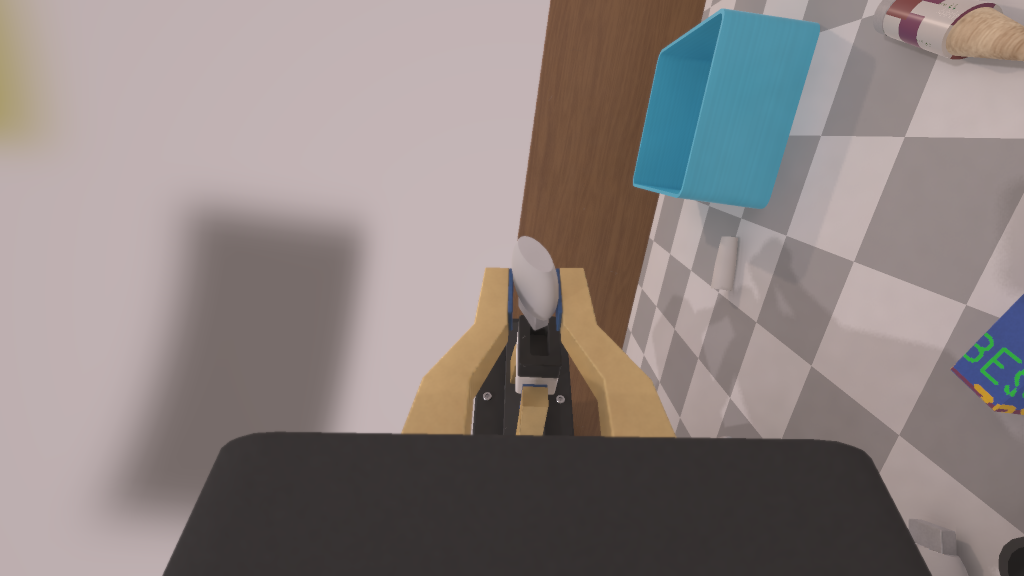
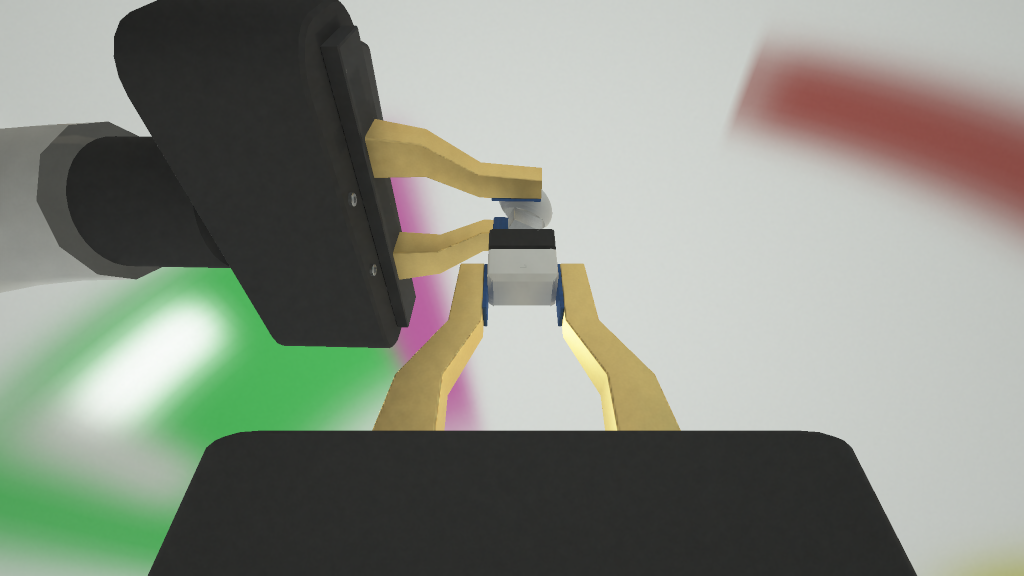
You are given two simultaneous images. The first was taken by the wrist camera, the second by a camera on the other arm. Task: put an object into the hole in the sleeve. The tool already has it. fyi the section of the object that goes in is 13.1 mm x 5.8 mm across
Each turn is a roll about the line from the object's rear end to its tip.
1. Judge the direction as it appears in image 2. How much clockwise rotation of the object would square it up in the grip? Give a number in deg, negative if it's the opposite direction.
-27
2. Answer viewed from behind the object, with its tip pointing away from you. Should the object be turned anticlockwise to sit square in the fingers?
no
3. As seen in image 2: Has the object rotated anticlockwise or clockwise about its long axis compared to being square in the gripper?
clockwise
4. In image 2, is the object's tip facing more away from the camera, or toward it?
toward
